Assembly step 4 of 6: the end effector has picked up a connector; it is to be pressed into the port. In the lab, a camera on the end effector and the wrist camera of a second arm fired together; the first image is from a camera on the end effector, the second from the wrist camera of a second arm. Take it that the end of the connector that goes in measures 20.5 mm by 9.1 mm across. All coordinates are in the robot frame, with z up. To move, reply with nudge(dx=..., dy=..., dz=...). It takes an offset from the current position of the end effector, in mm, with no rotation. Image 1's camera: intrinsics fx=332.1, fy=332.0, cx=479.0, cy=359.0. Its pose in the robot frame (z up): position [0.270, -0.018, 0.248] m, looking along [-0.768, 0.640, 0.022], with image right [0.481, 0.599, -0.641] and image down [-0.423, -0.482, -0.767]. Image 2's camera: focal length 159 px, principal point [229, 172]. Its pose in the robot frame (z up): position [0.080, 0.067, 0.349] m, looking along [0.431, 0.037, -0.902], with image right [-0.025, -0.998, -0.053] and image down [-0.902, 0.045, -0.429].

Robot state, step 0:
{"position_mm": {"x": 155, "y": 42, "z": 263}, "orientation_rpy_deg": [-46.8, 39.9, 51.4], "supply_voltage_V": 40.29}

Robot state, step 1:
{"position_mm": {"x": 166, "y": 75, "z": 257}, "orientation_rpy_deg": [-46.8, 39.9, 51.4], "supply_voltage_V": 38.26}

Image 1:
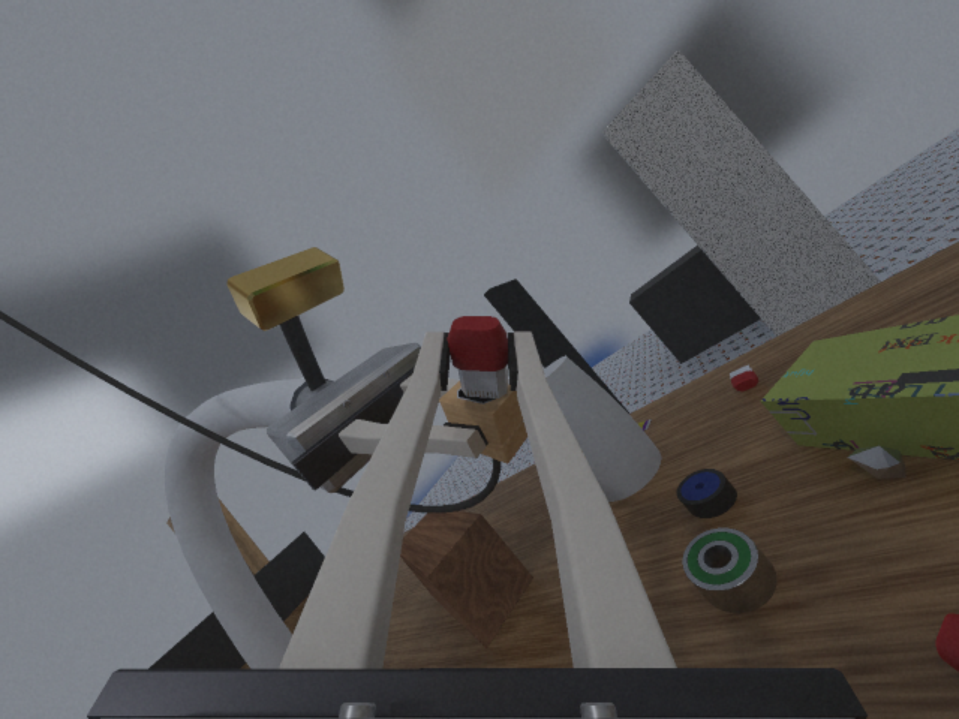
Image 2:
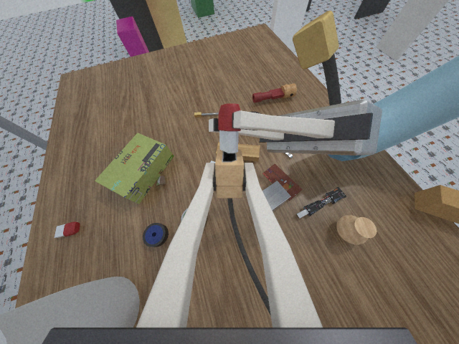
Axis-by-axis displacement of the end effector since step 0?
{"x": 11, "y": 33, "z": -6}
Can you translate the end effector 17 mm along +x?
nudge(dx=17, dy=0, dz=0)
